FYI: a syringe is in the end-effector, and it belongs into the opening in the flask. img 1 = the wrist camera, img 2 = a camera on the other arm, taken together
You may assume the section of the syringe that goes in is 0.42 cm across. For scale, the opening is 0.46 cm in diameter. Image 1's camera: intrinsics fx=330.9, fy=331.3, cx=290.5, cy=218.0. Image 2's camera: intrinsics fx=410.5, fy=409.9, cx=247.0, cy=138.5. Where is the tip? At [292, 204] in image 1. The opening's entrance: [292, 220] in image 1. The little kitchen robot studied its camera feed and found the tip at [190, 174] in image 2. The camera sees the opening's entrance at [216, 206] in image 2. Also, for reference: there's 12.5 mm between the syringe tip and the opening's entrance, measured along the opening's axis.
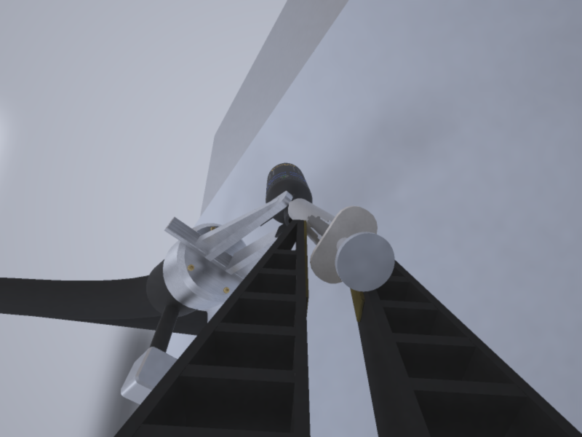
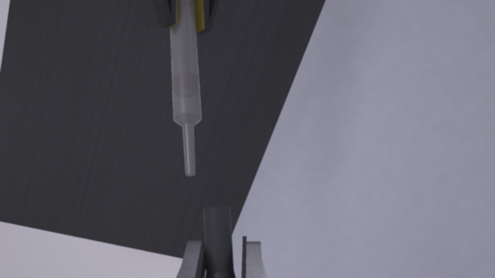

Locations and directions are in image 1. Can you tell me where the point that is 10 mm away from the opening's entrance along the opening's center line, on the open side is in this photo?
[293, 226]
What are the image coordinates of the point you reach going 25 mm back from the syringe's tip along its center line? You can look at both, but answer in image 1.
[300, 210]
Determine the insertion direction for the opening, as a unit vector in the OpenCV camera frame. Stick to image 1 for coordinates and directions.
[-0.05, -0.32, 0.94]
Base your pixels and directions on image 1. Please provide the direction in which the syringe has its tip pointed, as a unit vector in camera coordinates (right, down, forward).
[-0.15, -0.16, 0.98]
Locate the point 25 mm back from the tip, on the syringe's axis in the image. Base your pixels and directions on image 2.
[187, 112]
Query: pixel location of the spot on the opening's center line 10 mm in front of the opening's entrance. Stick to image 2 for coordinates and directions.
[215, 176]
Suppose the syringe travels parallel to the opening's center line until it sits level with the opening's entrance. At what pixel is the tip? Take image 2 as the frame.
[191, 209]
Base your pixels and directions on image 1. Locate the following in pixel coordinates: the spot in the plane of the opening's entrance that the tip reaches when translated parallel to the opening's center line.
[290, 197]
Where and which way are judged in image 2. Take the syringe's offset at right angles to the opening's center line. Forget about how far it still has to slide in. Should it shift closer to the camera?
Yes
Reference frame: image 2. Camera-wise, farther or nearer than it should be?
Farther
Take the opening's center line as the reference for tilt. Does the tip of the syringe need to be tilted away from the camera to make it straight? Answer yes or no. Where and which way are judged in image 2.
yes
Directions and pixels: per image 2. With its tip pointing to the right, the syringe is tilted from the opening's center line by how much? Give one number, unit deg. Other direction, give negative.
1
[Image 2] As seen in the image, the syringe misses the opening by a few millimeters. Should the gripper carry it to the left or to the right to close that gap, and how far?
To the right, 8.5 mm
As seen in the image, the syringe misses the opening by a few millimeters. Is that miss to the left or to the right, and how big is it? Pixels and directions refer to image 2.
To the left, 8.5 mm
